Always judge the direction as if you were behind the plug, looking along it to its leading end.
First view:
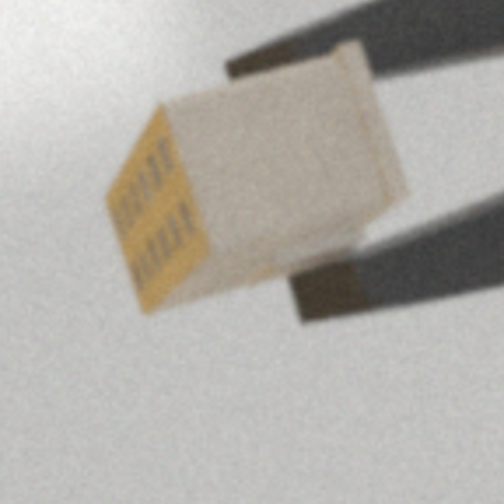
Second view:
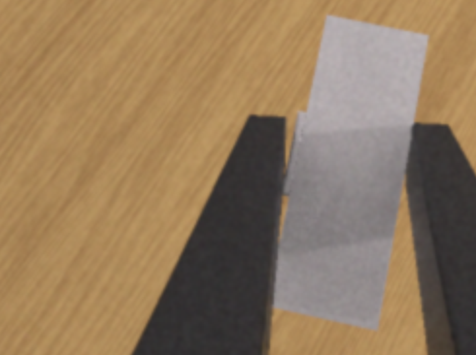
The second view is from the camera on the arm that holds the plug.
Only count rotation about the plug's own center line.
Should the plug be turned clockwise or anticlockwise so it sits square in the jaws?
anticlockwise
